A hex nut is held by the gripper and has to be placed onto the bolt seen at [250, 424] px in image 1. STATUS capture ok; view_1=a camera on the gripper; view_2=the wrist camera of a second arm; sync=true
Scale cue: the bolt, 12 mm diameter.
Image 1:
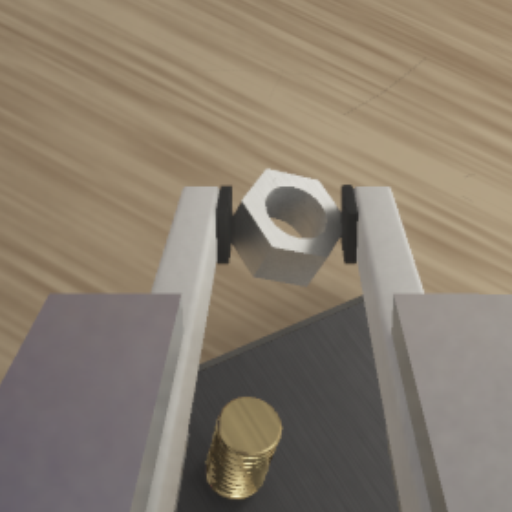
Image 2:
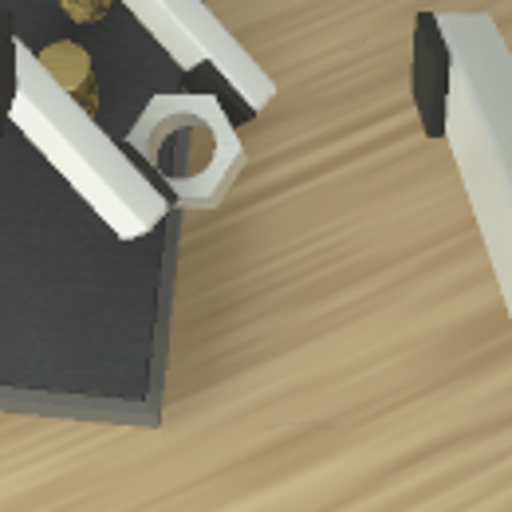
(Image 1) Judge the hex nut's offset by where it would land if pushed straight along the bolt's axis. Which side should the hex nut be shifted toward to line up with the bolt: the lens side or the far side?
the lens side
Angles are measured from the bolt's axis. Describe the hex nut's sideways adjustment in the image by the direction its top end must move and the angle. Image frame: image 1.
Left, 12°
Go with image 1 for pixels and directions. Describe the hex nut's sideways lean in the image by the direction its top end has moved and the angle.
Right, 12°
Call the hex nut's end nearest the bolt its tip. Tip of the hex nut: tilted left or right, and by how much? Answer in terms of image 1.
Left by 12°
